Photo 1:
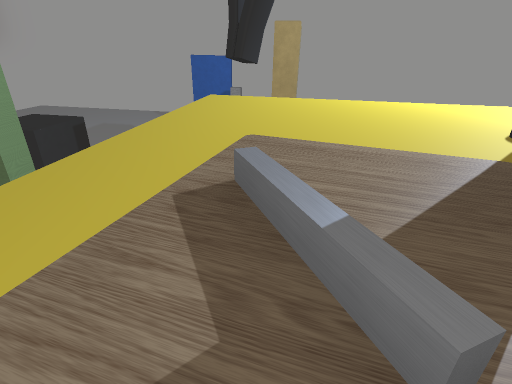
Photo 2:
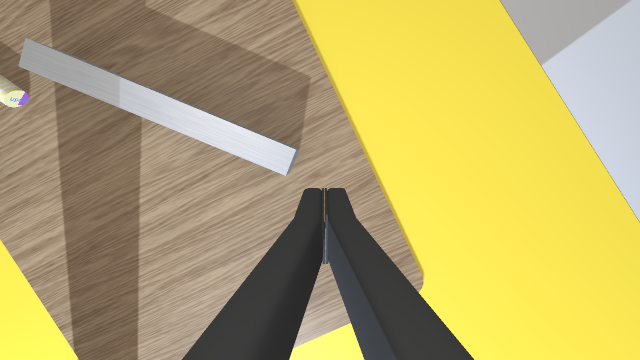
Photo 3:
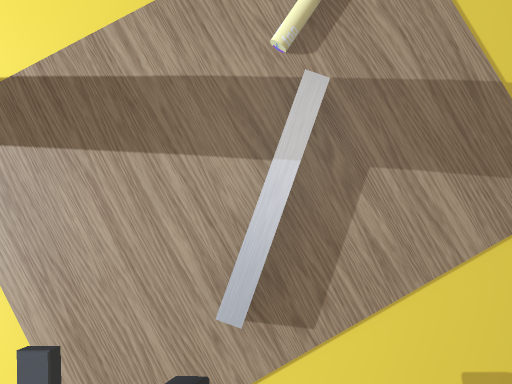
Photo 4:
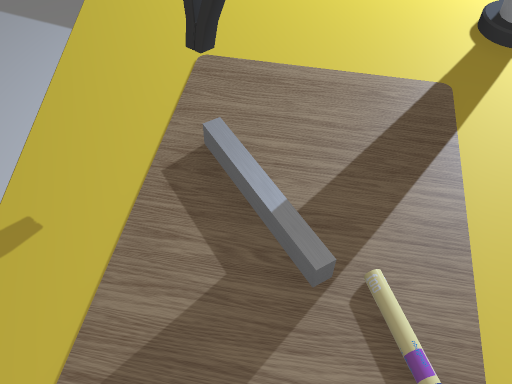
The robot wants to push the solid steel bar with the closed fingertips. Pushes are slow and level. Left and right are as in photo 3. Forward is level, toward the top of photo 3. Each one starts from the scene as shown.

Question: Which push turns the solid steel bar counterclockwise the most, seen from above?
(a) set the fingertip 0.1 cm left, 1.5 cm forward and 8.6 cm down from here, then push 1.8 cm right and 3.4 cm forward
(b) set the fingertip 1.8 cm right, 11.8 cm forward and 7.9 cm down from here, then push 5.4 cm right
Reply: (b)
